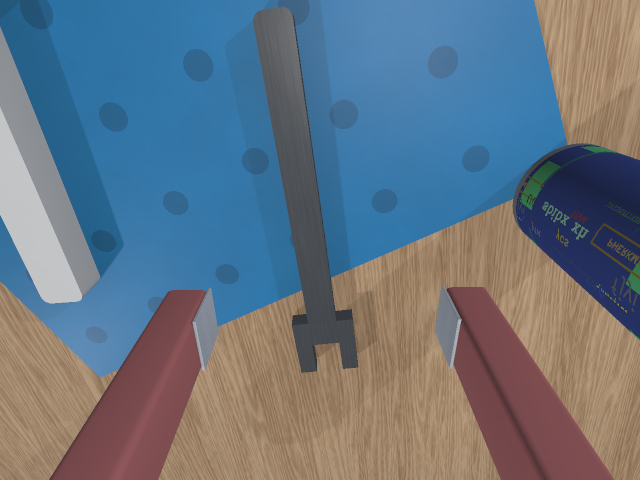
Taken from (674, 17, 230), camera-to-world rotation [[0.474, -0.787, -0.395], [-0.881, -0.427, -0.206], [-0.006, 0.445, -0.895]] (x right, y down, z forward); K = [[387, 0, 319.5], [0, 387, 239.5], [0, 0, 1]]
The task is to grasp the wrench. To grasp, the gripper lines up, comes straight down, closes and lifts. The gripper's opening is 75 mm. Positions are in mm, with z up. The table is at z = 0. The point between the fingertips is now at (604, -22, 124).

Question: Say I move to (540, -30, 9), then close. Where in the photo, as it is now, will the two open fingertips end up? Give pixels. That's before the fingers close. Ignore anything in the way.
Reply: (233, 280) and (345, 278)

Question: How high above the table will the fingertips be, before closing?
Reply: 9 mm

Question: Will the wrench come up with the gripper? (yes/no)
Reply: yes
